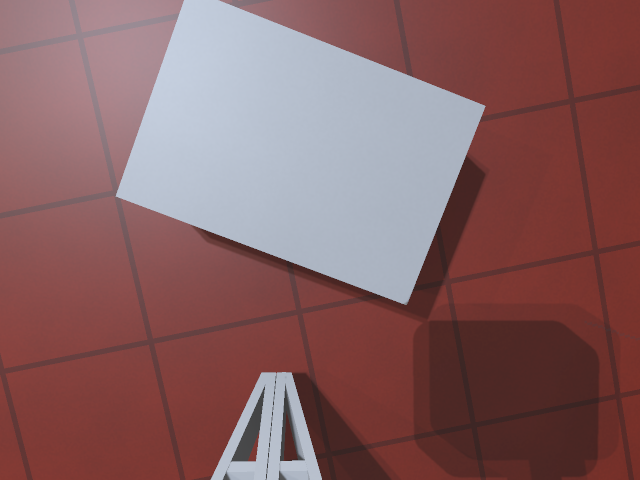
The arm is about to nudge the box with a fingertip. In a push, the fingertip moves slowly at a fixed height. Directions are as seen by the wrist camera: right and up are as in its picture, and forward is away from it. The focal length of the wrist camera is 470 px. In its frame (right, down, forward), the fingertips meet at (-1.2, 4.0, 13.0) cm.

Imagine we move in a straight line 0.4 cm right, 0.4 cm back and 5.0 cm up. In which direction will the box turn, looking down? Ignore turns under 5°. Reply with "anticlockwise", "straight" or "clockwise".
straight

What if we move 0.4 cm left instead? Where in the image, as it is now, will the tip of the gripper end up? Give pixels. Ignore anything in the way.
(261, 386)
